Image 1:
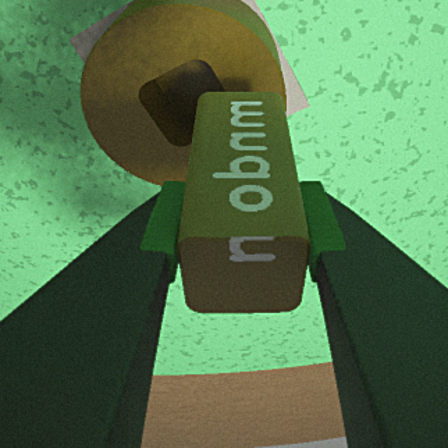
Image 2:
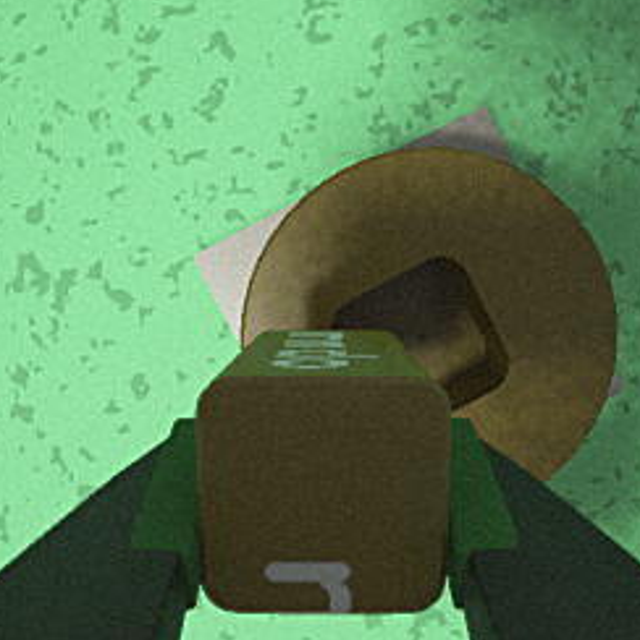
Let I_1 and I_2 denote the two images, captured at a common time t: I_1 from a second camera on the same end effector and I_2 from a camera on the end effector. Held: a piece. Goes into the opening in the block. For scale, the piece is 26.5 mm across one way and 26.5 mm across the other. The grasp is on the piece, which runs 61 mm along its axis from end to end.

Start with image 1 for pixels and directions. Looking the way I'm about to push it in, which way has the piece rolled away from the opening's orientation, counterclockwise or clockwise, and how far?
Clockwise, 28°.
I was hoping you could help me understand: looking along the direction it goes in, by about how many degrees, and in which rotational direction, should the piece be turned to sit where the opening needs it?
28° counterclockwise
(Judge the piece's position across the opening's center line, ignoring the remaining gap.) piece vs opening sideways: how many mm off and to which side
19.3 mm, right
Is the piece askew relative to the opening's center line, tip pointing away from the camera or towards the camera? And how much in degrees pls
towards, 1 degree
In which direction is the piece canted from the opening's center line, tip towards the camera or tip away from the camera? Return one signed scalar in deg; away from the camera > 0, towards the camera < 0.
-1
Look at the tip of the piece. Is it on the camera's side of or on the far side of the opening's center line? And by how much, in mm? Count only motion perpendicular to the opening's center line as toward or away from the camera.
camera's side, 9.4 mm
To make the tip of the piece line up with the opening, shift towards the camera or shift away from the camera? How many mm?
away, 9.4 mm
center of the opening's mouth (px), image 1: [187, 105]
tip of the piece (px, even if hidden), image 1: [240, 127]
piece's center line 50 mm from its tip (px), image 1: [243, 243]
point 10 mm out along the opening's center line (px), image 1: [185, 118]
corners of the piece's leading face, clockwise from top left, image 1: [199, 93], [281, 92], [277, 158], [203, 159]
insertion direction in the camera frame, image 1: [0.00, -0.49, 0.87]
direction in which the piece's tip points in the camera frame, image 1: [-0.01, -0.51, 0.86]
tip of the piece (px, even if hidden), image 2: [325, 404]
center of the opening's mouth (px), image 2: [421, 347]
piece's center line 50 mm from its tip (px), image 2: [323, 476]
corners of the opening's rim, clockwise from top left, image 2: [320, 315], [453, 245], [519, 376], [389, 445]
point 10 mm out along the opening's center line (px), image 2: [427, 353]
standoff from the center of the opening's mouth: 27.7 mm
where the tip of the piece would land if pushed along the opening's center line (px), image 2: [324, 378]
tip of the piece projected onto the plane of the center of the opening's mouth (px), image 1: [240, 89]
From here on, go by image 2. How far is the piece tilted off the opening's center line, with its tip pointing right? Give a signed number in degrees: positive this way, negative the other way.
+1
